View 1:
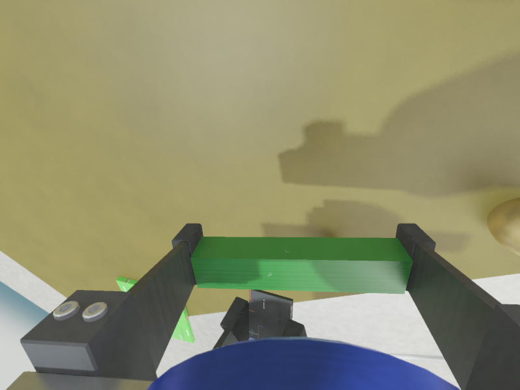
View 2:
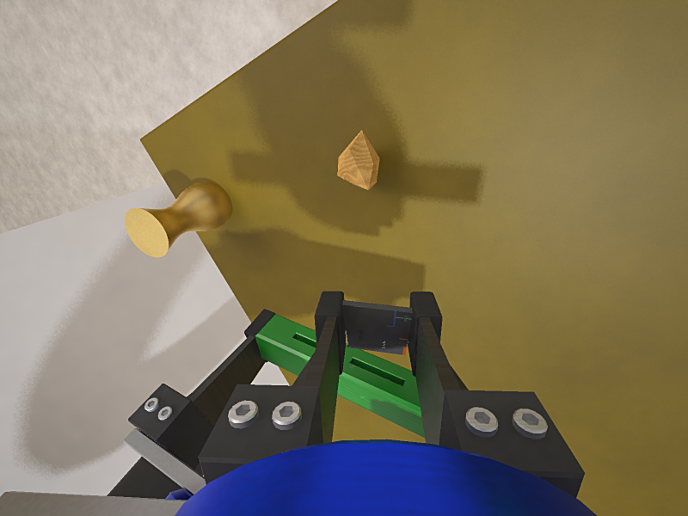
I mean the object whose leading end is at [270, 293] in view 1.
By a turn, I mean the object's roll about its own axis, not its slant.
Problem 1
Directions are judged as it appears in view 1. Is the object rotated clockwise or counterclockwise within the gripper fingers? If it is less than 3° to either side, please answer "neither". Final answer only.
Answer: counterclockwise

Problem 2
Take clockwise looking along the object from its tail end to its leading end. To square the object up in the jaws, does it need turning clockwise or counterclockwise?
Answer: counterclockwise

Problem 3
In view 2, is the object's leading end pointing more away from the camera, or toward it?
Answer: away

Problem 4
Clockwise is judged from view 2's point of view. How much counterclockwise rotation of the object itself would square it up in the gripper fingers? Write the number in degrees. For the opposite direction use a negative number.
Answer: 7

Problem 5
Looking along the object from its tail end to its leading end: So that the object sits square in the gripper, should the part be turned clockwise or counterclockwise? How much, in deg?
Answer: 7° counterclockwise
